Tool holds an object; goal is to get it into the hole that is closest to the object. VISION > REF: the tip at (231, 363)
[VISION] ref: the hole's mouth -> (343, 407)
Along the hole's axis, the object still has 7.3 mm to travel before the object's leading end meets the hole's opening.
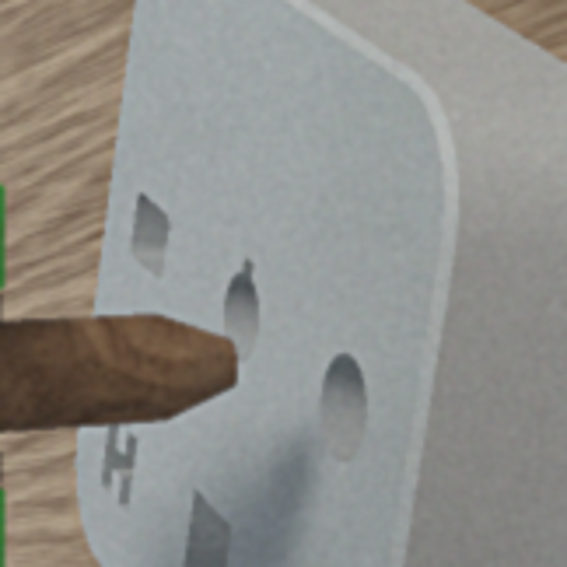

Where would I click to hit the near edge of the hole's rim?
(367, 408)

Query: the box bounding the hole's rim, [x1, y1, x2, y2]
[320, 352, 367, 463]

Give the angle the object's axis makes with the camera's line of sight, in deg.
77

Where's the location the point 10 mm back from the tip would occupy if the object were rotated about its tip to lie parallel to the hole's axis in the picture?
(68, 362)

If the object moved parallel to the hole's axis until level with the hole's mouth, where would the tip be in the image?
(343, 364)

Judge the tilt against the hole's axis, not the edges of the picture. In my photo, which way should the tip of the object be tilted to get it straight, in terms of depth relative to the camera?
Away from the camera

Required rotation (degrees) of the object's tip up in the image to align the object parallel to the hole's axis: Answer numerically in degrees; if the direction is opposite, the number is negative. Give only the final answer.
-4

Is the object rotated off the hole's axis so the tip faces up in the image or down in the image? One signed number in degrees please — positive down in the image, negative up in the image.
-4
